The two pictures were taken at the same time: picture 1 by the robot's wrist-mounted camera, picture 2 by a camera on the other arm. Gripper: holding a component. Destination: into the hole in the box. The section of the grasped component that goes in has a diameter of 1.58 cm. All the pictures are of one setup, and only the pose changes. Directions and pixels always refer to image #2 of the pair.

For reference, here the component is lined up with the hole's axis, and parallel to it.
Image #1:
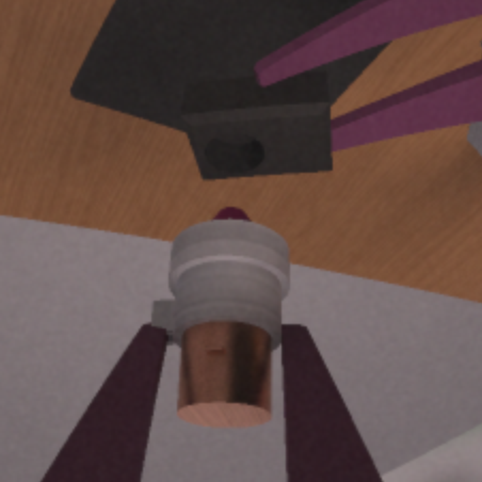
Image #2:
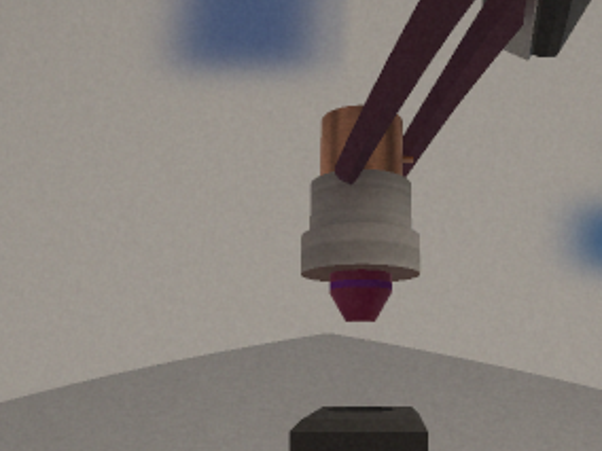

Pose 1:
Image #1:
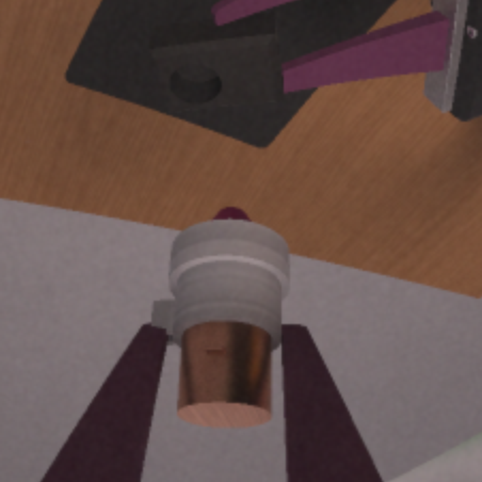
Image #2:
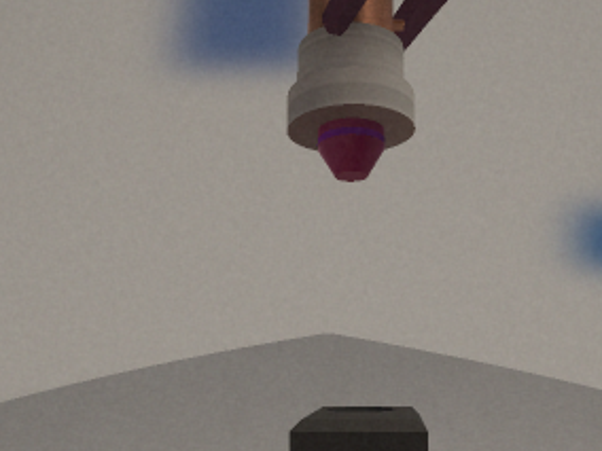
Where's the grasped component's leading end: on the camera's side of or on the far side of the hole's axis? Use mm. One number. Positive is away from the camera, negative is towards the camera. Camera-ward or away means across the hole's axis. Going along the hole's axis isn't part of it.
-14.4
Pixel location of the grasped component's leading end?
[351, 176]

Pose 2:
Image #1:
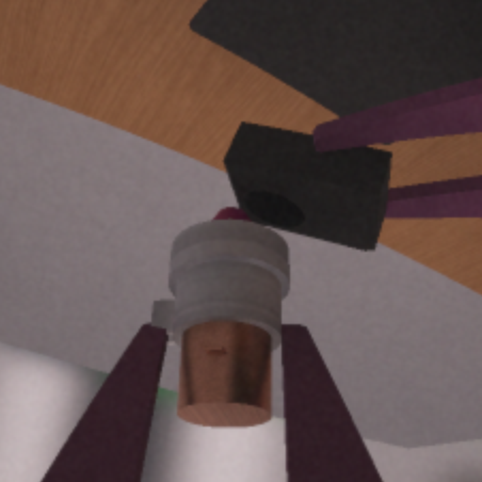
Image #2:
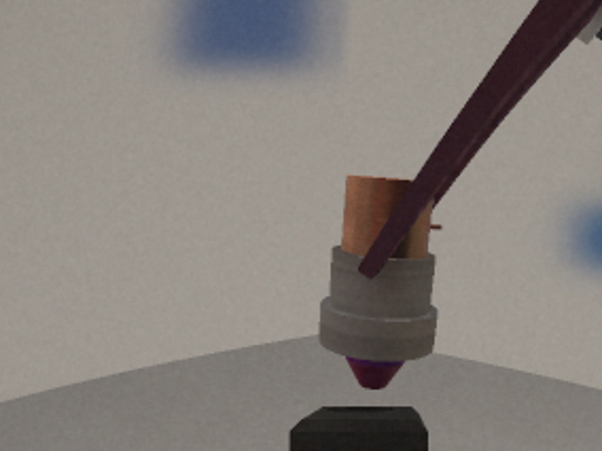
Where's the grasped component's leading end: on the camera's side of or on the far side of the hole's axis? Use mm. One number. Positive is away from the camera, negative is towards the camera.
+9.4
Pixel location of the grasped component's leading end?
[373, 384]
